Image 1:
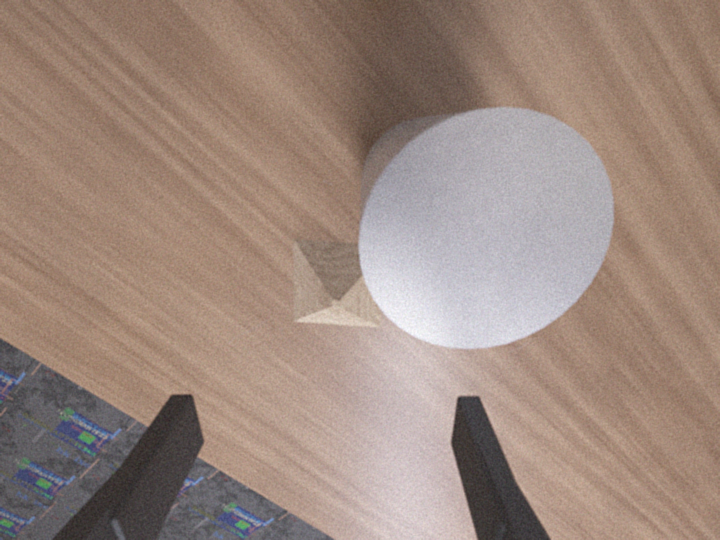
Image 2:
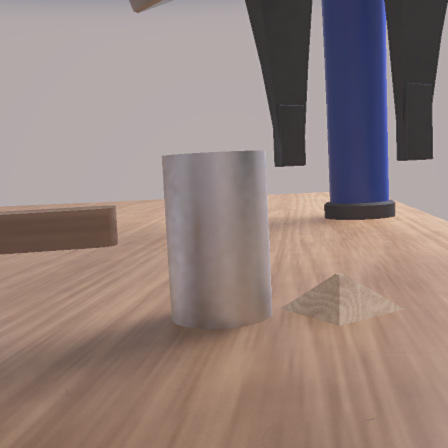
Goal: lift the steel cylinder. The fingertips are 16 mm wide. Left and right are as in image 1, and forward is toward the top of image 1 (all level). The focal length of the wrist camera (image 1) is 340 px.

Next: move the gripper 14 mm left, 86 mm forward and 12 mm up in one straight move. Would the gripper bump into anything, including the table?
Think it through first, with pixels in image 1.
Path of the gripper's tip: (326, 419) to (201, 49)
Height above the table: 70 mm to 82 mm
After 21 mm, a finger hits the steel cylinder at (468, 348).
Answer: Yes

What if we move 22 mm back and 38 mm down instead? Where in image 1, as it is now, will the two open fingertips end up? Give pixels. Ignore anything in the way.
(250, 385) and (424, 386)

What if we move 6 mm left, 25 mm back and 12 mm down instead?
(211, 444) and (419, 446)

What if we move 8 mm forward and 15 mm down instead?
(216, 361) and (443, 362)

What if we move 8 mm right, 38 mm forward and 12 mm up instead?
(177, 325) and (528, 326)

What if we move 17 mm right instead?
(260, 418) and (514, 420)

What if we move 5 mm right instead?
(216, 418) and (469, 420)

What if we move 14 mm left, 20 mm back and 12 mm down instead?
(185, 433) and (395, 434)

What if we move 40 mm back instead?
(222, 510) and (439, 512)
